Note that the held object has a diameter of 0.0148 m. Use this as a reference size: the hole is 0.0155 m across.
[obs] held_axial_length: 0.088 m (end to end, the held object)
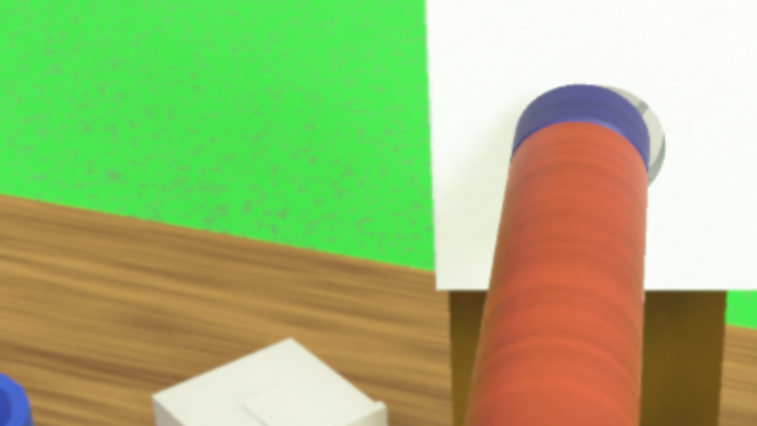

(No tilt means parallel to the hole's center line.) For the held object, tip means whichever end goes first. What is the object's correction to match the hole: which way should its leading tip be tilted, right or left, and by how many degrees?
Left, 5 degrees

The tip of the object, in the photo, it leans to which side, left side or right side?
right

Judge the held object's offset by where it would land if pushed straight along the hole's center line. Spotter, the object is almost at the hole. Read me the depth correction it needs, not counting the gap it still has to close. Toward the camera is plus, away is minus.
-2.9 mm

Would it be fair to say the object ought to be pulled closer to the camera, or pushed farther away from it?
pushed

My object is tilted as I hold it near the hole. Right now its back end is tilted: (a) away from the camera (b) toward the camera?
a

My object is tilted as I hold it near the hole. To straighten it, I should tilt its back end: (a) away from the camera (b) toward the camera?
b

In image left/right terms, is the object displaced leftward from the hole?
Yes
